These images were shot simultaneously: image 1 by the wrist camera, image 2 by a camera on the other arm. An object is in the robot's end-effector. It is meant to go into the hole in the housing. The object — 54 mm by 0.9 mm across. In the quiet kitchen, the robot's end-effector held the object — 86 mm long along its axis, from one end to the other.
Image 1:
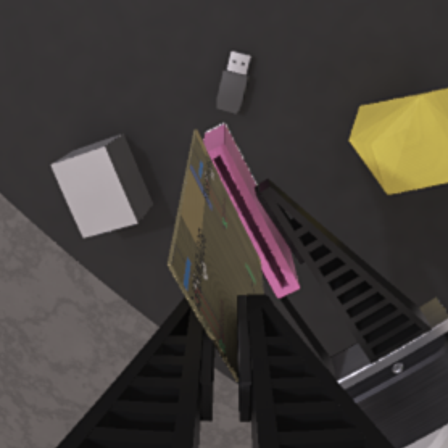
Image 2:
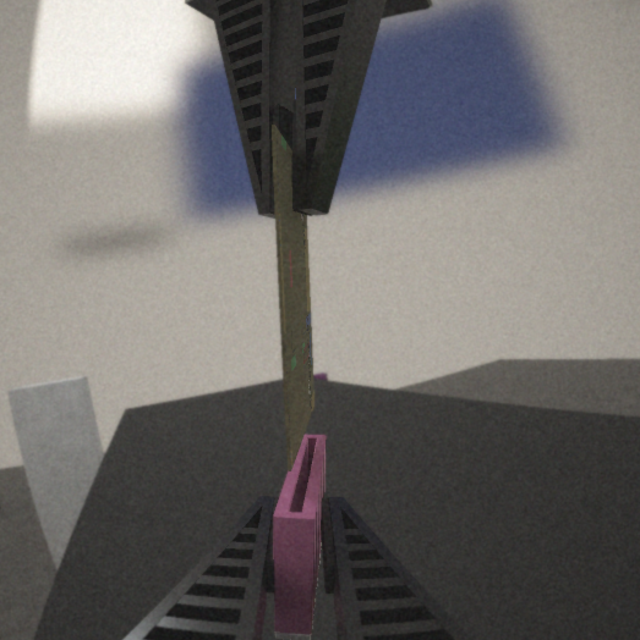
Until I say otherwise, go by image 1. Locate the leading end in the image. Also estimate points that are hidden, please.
(229, 198)
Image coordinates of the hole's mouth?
(252, 225)
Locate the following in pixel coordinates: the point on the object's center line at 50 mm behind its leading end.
(228, 275)
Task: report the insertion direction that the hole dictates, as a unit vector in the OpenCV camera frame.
[0.00, -0.11, 0.99]
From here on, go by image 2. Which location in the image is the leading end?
(303, 432)
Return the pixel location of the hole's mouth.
(305, 467)
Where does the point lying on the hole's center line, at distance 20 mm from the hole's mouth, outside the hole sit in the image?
(306, 399)
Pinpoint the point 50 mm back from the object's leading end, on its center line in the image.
(296, 271)
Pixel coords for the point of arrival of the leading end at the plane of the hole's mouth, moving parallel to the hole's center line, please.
(303, 449)
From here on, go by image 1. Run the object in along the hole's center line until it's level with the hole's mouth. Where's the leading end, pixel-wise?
(228, 192)
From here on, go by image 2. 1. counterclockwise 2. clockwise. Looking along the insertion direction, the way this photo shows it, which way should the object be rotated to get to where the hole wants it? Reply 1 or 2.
1
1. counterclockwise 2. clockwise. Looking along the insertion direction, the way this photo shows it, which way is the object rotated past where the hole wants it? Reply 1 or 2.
2
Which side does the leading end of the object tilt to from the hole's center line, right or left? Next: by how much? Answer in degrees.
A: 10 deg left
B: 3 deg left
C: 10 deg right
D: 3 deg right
D
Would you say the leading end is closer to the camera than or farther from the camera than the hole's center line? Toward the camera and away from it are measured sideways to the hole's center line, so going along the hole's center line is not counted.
farther
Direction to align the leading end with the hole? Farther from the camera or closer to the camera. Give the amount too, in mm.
closer, 14.8 mm
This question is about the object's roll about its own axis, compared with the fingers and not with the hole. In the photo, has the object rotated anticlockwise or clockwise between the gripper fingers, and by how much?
It has rotated 24° anticlockwise between the fingers.
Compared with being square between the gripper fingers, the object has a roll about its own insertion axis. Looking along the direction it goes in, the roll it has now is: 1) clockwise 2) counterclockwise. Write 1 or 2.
2
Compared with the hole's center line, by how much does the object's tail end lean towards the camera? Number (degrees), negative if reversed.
+5
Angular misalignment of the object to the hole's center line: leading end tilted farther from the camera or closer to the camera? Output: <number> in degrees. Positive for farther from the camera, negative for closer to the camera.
+5
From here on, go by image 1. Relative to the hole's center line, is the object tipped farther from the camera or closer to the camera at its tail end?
farther
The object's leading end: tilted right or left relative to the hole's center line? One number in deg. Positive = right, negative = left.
+1
